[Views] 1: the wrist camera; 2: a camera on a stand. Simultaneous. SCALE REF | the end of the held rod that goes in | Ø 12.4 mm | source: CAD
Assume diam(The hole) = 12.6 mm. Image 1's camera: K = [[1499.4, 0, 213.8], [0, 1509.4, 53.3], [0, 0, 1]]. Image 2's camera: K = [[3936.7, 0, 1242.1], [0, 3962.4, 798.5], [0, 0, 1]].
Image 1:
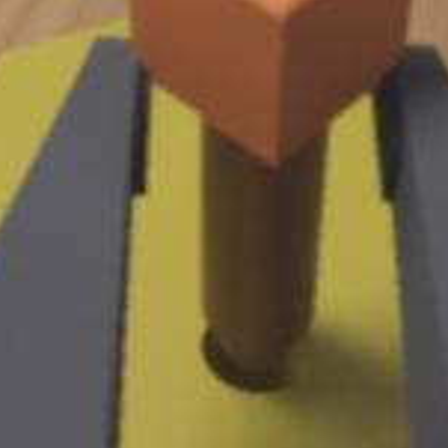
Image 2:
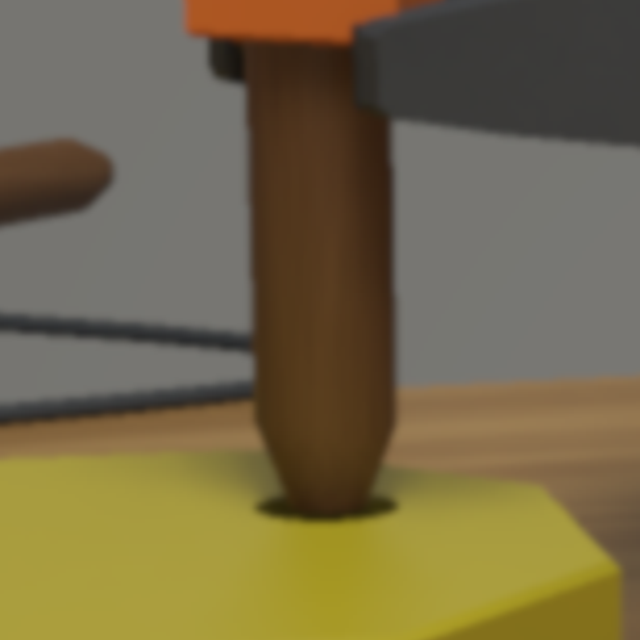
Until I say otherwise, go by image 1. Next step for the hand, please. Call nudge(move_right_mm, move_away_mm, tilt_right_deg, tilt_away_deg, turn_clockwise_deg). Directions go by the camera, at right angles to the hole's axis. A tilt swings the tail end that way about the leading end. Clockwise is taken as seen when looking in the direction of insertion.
nudge(0.1, 0.1, 1, 0, 0)
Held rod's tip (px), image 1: (256, 345)
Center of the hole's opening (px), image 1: (257, 346)
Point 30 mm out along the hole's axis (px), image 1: (272, 159)
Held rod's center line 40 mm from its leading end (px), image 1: (267, 83)
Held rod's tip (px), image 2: (328, 504)
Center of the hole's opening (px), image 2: (327, 506)
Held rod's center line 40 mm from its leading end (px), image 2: (318, 48)
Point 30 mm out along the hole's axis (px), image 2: (315, 166)
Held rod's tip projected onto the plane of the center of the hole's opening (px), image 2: (328, 506)
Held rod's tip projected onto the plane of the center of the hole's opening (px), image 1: (256, 346)
